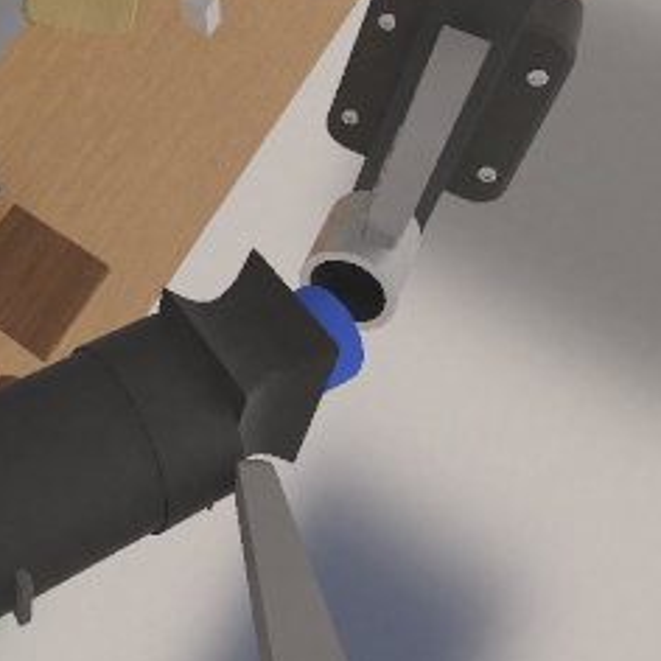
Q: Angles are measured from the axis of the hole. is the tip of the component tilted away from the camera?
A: no
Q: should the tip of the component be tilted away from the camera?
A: yes
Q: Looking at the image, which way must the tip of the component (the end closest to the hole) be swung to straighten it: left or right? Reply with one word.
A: left
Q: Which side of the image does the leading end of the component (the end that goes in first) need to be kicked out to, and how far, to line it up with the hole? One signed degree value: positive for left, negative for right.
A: 31°
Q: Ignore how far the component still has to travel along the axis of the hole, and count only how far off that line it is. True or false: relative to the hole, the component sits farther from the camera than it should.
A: False
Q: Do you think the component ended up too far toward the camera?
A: Yes
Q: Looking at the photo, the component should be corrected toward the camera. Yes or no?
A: No
